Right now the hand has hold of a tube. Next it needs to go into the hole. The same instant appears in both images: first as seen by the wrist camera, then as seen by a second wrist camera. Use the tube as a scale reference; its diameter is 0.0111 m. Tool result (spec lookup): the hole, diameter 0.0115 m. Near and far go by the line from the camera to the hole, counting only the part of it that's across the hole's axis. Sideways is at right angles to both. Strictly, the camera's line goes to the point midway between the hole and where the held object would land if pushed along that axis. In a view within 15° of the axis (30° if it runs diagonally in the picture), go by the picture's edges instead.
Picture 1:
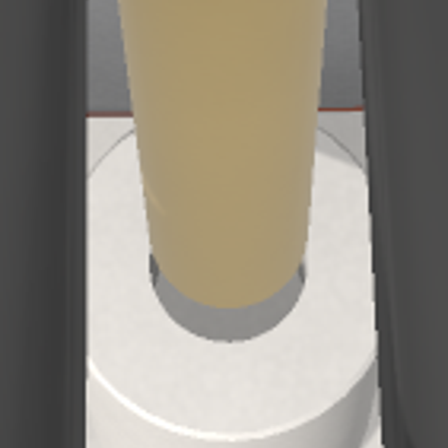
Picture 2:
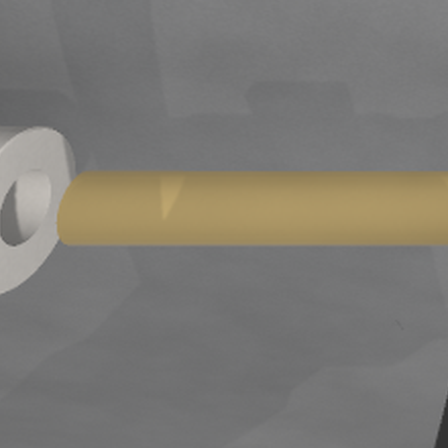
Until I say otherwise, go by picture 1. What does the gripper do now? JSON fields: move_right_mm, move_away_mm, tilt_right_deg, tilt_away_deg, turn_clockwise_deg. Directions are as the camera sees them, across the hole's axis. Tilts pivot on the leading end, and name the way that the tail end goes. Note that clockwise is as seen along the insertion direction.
{"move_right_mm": -0.1, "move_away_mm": 0.0, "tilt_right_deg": 0, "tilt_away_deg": 0, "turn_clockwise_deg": 0}
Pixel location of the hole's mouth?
(228, 262)
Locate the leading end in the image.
(228, 227)
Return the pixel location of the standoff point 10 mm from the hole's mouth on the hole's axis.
(227, 223)
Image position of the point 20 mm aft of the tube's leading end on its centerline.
(226, 135)
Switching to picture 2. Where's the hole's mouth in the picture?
(26, 206)
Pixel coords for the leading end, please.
(80, 207)
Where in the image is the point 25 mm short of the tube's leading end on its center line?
(232, 207)
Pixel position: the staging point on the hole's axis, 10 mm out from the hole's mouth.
(86, 206)
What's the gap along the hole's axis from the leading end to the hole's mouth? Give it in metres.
0.0089 m
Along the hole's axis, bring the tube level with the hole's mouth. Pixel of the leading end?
(26, 206)
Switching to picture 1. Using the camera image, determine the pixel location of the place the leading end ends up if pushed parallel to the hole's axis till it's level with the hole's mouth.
(229, 262)
